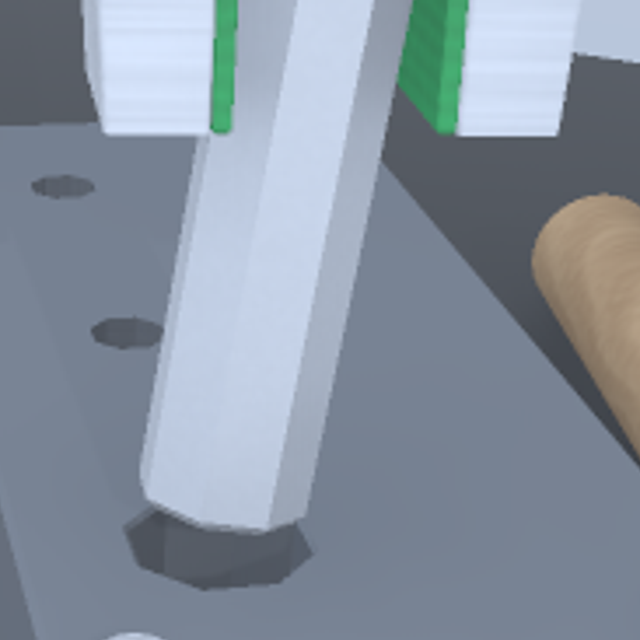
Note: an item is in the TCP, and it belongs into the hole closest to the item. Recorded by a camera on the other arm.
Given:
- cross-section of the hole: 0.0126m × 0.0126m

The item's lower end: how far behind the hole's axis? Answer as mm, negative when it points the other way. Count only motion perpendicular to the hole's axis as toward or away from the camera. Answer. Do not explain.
0.7

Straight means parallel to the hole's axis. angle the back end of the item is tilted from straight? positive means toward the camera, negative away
-9°

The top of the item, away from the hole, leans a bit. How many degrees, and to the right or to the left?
7° to the right

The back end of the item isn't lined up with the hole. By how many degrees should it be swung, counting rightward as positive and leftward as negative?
-7°

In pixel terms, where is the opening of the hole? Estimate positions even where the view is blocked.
(219, 538)

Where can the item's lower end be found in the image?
(219, 504)

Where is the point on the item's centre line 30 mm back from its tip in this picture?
(298, 92)

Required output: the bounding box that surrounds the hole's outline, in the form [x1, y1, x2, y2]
[129, 494, 310, 586]

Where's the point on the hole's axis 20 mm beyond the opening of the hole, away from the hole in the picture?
(233, 284)

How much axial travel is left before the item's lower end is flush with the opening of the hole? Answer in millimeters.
2.4 mm

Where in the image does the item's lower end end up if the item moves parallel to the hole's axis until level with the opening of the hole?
(218, 533)

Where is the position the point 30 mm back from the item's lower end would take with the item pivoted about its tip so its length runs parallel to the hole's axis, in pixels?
(239, 102)

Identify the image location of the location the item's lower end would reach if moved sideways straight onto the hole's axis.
(221, 509)
